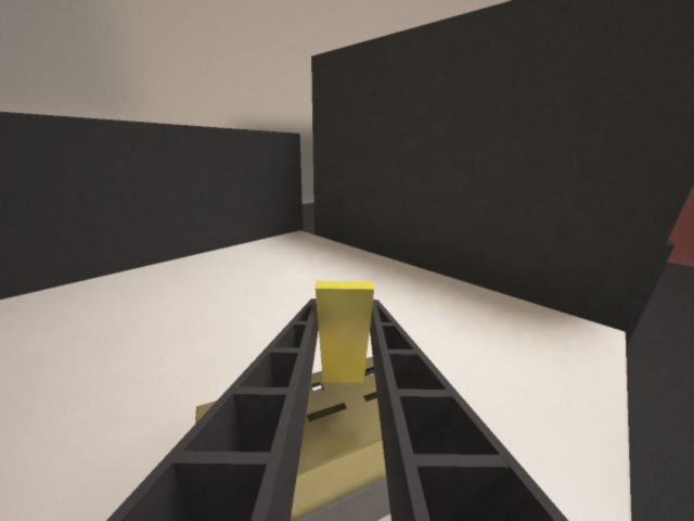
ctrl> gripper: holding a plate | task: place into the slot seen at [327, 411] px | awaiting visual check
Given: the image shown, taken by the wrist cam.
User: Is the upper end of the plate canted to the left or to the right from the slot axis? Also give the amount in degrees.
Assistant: 1° left
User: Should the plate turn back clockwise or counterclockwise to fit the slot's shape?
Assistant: counterclockwise
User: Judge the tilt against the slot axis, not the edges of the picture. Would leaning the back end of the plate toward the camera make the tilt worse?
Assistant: Yes
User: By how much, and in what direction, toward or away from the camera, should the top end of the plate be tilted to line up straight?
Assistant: 19° away from the camera
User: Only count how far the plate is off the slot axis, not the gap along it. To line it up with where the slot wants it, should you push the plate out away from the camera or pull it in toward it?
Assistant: Pull in
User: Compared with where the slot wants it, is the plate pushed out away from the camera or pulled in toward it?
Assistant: Pushed out
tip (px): (343, 378)
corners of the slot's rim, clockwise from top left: (306, 414), (344, 402), (347, 408), (308, 422)
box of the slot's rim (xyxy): [306, 402, 347, 422]
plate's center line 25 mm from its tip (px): (343, 357)
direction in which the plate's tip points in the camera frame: [-0.02, 0.76, 0.65]
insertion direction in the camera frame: [-0.03, 0.93, 0.37]
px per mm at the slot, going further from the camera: 1.3
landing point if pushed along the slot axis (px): (342, 407)
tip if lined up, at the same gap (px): (327, 382)
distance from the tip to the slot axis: 10.4 mm
